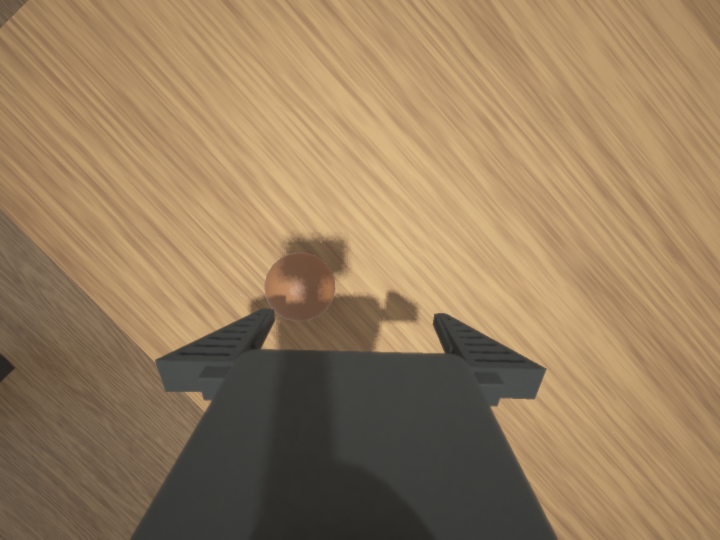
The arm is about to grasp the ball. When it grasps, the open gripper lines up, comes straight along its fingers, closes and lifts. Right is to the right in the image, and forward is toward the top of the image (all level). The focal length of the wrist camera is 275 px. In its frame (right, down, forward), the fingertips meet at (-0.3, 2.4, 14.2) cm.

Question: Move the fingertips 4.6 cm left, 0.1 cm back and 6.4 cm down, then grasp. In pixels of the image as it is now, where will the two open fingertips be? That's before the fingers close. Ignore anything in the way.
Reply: (238, 297) and (348, 299)

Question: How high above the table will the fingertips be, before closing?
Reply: 4.7 cm

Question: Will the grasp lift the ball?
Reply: No.
